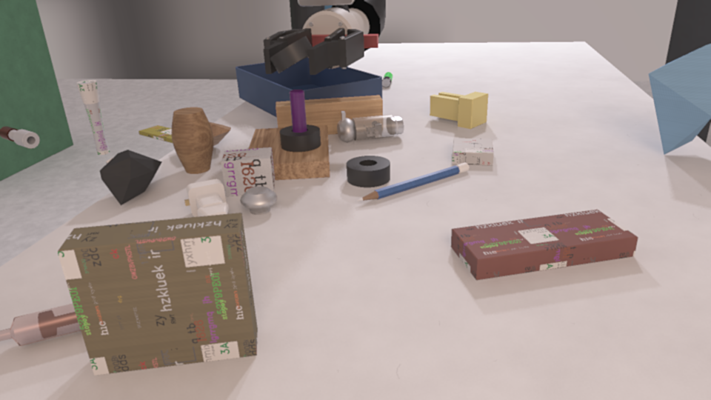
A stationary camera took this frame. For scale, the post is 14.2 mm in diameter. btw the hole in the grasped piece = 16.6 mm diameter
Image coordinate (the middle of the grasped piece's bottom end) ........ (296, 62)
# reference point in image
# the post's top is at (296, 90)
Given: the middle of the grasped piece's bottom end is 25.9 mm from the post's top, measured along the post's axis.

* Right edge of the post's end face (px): (302, 90)
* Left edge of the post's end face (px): (290, 91)
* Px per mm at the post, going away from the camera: 0.2
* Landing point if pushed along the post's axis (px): (299, 89)
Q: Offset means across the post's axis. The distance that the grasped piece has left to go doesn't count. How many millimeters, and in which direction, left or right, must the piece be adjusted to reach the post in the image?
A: 2.5 mm, left
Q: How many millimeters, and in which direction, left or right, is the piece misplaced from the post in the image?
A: 2.5 mm, right
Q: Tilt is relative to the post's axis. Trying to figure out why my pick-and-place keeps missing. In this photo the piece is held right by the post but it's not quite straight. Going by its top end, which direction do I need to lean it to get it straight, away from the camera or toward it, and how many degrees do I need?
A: Toward the camera, 10°
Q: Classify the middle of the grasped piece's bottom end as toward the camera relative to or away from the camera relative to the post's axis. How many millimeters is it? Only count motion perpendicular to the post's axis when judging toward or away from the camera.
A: Unclear from this view: somewhere between 6.0 mm toward and 12.0 mm away. A closer look or another angle would help.
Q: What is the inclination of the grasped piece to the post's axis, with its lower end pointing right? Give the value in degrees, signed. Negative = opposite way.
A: 27
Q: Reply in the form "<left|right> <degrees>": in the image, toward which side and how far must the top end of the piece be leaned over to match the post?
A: right 27
